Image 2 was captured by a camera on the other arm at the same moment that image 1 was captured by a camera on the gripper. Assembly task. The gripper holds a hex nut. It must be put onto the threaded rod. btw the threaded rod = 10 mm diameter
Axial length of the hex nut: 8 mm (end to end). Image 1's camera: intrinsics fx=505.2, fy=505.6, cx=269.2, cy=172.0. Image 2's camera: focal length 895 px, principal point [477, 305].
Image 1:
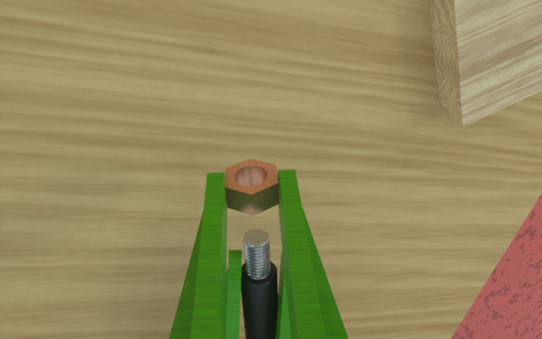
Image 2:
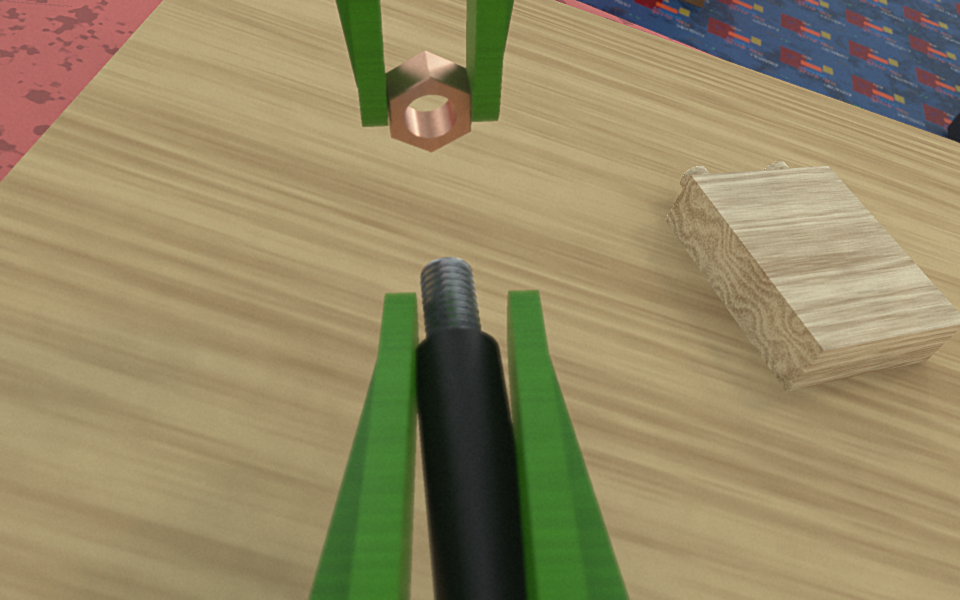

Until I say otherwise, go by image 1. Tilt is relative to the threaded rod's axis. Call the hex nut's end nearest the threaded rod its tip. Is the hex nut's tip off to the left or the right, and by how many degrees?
The right, 1.6°

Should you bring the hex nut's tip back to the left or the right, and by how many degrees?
The left, 1.6°
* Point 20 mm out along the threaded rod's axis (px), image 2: [436, 199]
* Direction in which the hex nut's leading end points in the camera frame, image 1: [0.06, 0.80, 0.60]
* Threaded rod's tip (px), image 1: [256, 237]
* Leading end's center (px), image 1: [253, 197]
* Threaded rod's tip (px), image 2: [446, 274]
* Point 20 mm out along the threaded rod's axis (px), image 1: [253, 195]
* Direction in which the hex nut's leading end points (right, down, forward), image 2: [0.15, 0.76, -0.64]
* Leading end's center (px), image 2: [430, 116]

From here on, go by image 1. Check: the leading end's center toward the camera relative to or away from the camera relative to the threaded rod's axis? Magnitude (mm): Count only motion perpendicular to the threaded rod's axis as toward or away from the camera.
12.9 mm toward

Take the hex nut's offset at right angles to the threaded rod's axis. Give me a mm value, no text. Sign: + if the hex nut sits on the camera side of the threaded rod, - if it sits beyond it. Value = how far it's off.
12.9
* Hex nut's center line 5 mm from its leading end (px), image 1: [251, 184]
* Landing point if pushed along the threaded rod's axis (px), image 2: [445, 223]
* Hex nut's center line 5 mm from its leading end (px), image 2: [428, 101]
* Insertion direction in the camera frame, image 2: [0.12, 0.76, -0.64]
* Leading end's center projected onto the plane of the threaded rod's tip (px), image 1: [257, 262]

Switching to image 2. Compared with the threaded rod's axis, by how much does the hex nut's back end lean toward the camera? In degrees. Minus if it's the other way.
+0.2

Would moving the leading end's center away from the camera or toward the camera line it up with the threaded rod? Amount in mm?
12.9 mm away

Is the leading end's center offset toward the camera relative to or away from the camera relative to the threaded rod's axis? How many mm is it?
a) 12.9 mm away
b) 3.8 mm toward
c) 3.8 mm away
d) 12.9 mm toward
d
